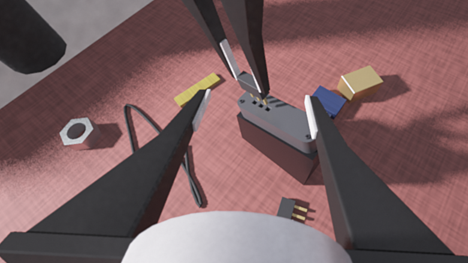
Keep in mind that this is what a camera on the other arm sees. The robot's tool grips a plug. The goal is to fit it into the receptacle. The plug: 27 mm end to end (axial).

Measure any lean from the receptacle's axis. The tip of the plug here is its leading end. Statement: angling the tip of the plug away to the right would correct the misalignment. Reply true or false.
false
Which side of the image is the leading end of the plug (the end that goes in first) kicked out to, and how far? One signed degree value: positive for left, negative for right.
-3°
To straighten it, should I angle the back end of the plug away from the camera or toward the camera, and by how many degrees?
Away from the camera, 4 degrees
